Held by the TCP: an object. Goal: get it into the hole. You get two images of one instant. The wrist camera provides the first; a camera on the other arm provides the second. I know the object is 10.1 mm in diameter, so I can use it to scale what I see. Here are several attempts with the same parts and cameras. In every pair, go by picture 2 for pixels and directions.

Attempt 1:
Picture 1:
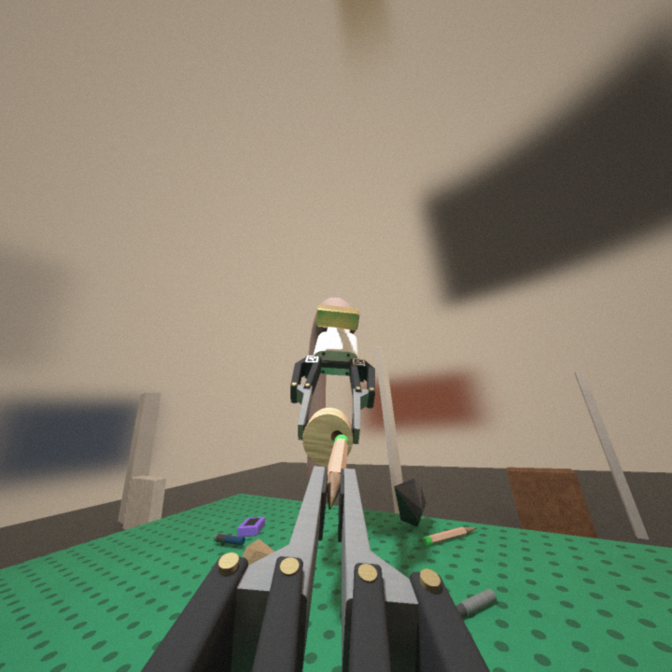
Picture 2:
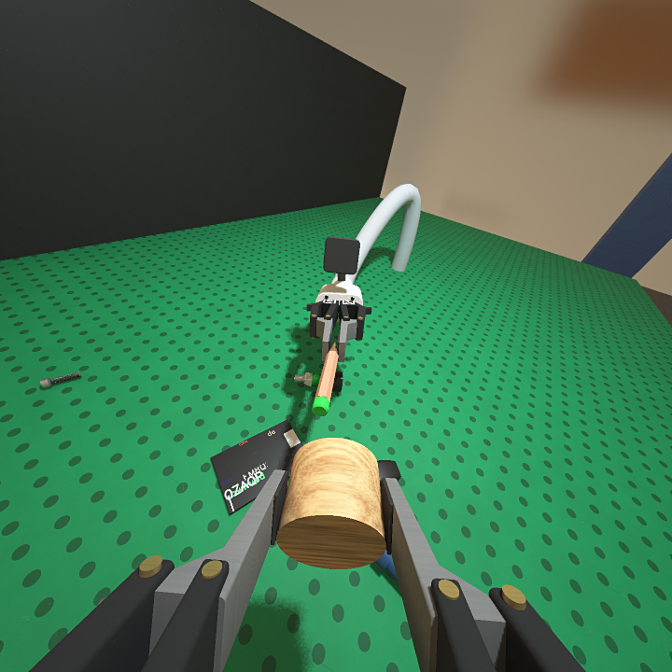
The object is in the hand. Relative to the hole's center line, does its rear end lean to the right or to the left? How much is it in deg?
3° right
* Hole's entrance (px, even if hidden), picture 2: [319, 461]
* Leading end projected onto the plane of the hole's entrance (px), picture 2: [313, 455]

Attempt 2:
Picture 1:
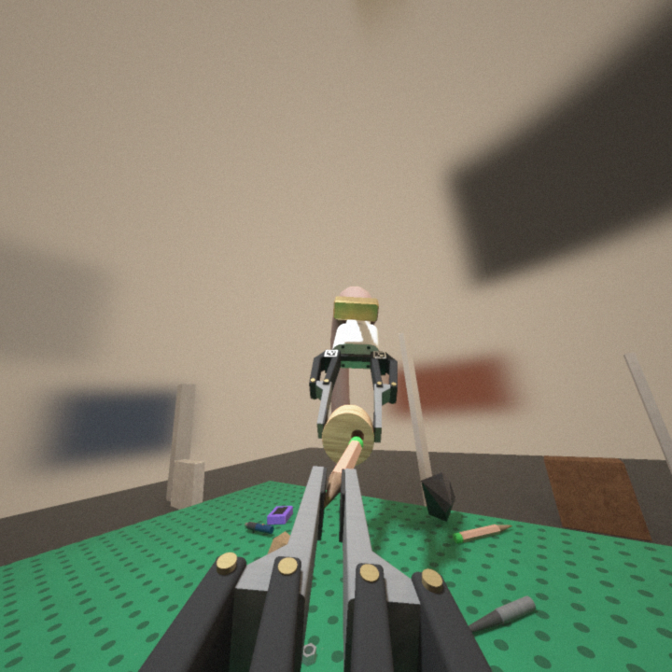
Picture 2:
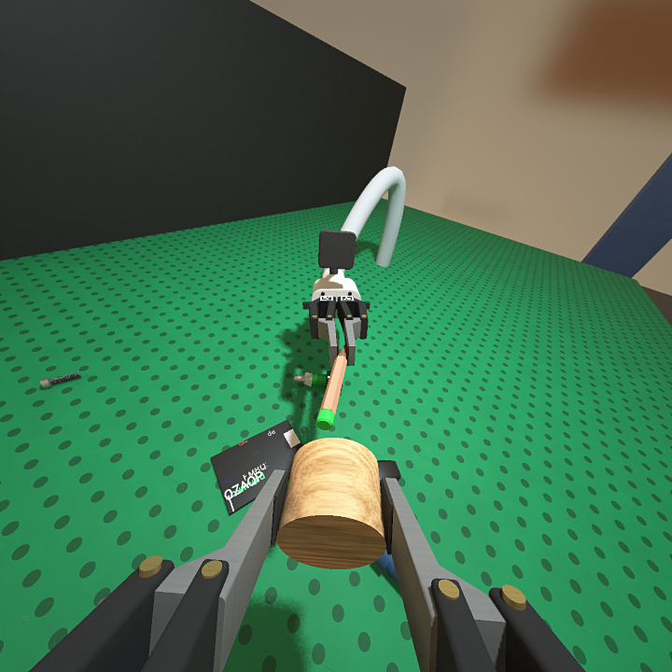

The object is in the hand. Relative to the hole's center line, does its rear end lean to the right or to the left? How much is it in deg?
7° right
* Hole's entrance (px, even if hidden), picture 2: [319, 461]
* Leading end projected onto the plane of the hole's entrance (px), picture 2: [319, 459]

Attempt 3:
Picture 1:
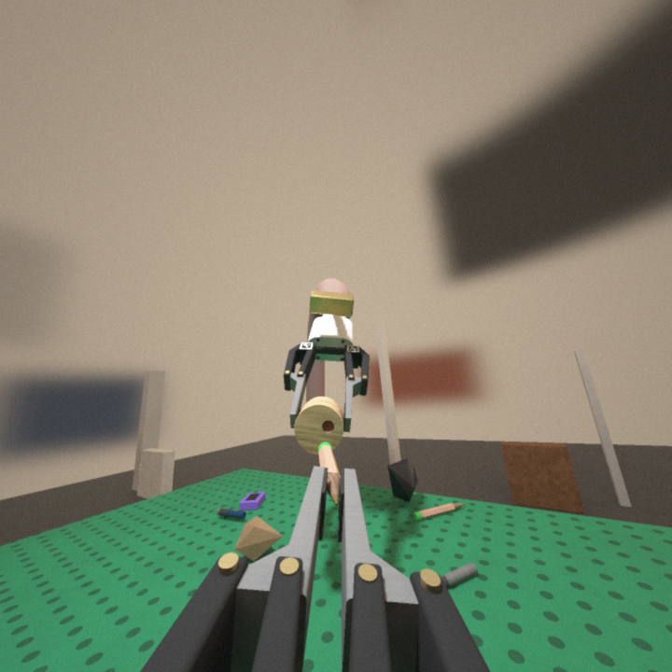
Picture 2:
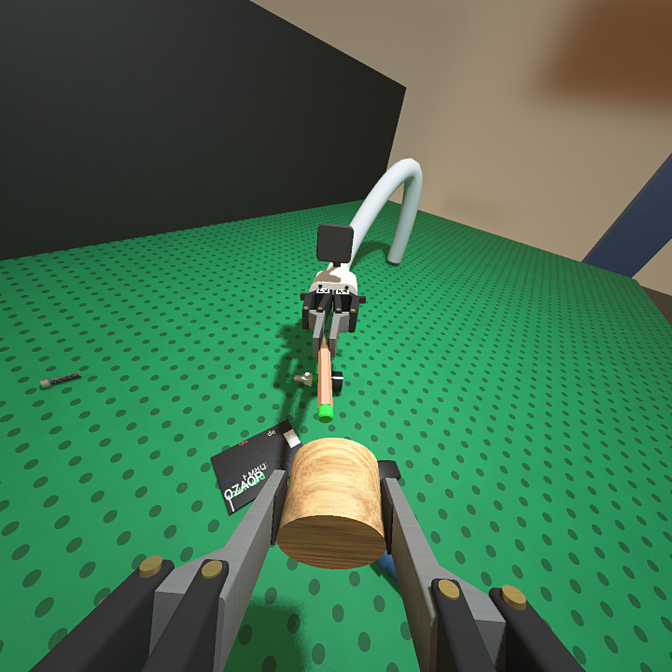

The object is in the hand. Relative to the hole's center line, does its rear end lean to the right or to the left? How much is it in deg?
7° left
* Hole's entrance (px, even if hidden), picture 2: [319, 461]
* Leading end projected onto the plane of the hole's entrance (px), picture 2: [319, 469]

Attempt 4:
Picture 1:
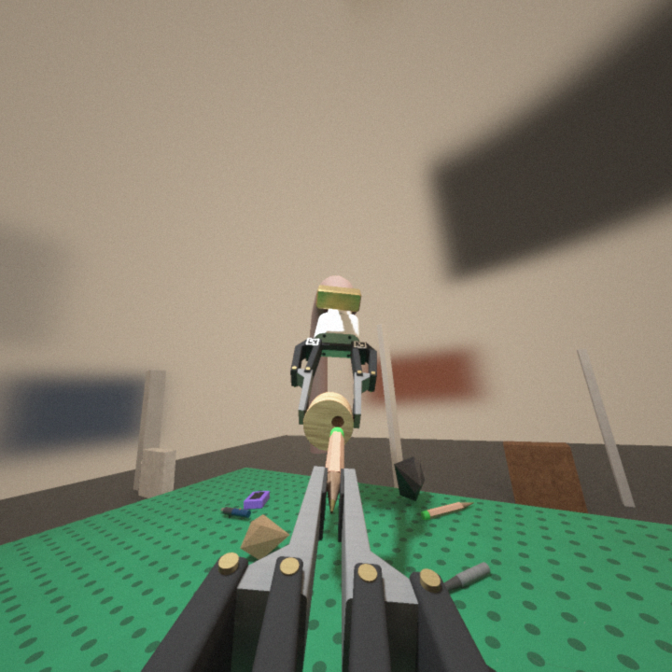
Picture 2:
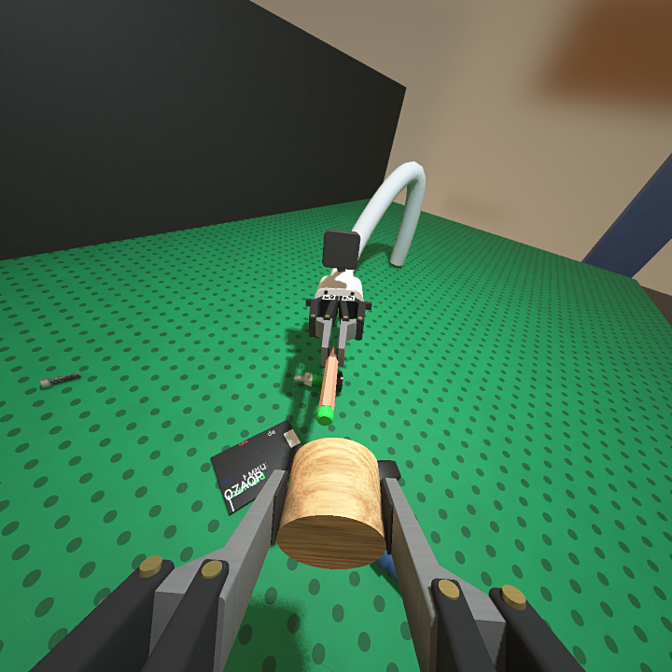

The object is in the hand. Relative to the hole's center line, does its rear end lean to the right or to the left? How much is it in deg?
0°
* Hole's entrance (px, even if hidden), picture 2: [319, 461]
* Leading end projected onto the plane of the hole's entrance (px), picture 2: [319, 461]

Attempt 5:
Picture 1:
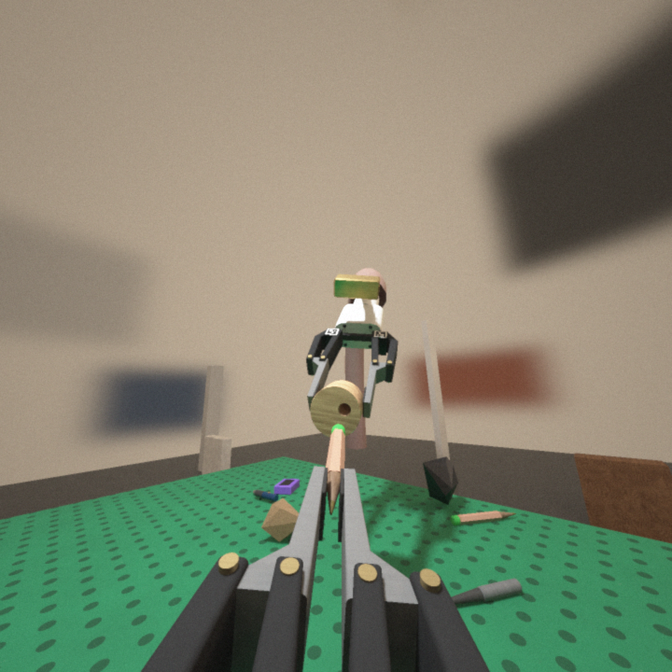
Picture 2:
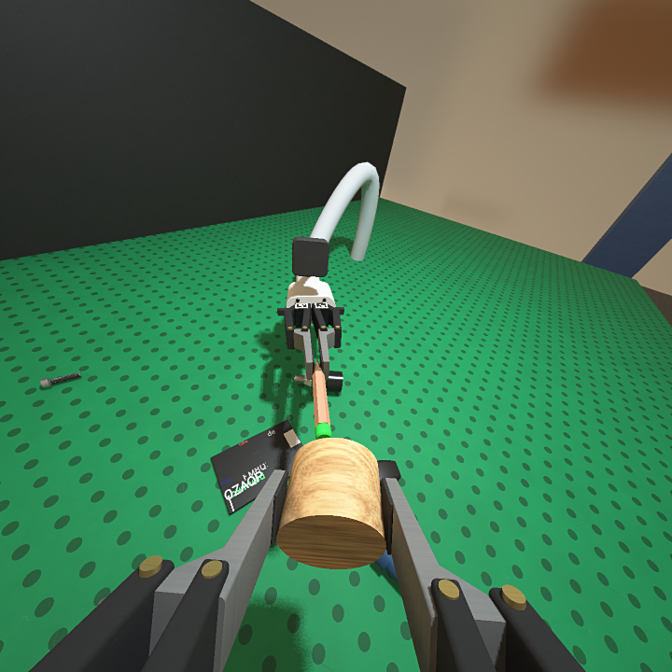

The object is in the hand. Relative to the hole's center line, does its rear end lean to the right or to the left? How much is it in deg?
9° left
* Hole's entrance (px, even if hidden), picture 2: [319, 461]
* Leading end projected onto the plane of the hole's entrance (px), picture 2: [319, 473]

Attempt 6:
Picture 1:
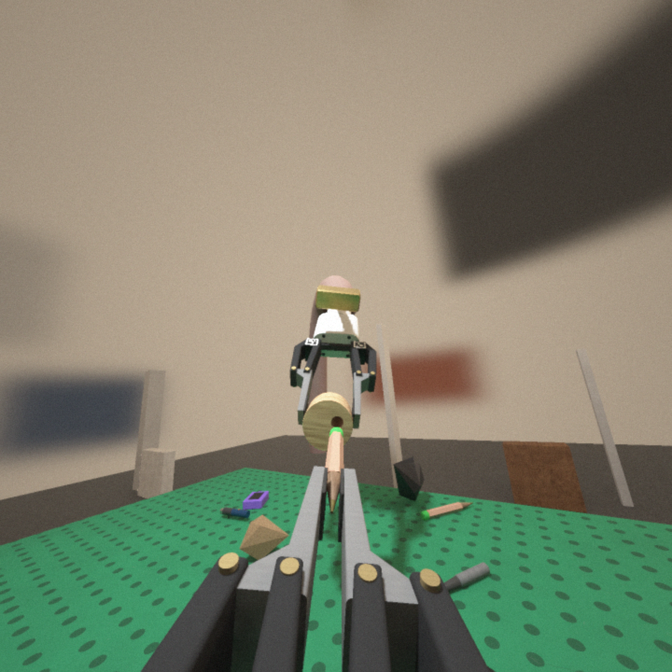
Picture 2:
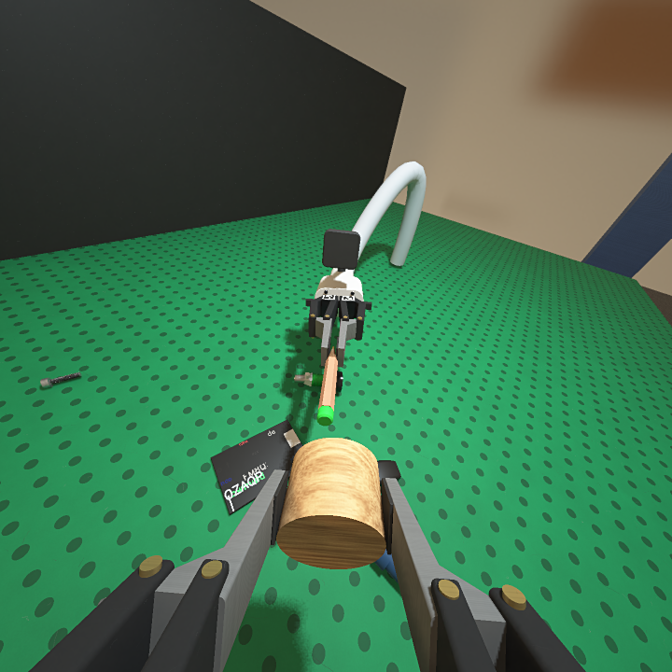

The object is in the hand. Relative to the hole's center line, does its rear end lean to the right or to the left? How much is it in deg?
0°
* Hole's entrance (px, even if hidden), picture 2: [319, 461]
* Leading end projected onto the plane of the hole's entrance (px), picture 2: [319, 461]
